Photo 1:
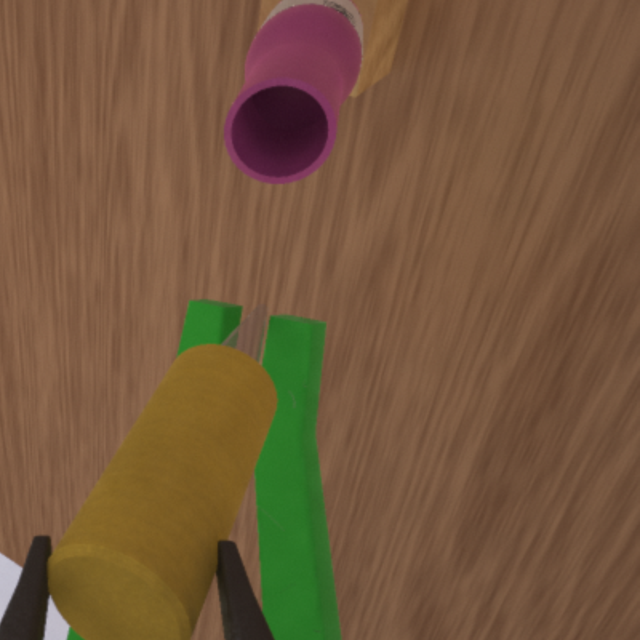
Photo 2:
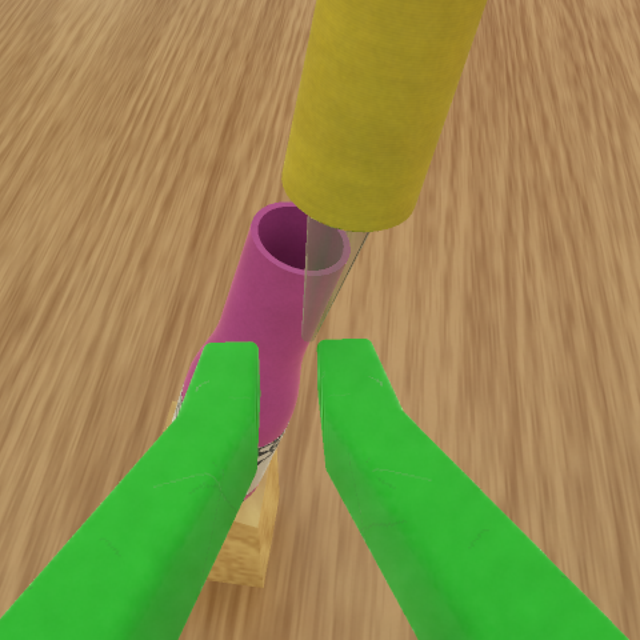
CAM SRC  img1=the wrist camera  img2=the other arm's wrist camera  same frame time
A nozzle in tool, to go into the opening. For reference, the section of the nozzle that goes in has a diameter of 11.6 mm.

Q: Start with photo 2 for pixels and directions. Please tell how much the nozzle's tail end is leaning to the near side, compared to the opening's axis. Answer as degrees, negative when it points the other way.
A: -1
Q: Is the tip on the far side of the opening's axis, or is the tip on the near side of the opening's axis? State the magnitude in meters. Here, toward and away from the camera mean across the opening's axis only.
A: near side, 0.0351 m
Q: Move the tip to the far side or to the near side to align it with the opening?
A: far side
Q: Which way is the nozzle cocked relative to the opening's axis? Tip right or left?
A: right
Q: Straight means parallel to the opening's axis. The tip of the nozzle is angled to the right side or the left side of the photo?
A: It is angled to the right side.
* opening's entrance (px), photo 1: [278, 133]
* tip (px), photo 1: [262, 308]
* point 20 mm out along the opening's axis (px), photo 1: [266, 167]
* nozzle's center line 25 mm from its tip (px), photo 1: [232, 367]
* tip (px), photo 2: [308, 337]
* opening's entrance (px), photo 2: [301, 237]
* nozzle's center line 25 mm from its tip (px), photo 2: [337, 229]
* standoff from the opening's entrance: 0.0102 m
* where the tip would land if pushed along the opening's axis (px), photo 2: [292, 371]
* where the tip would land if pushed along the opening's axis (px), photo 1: [268, 285]
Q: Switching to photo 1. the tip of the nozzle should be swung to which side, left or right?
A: left
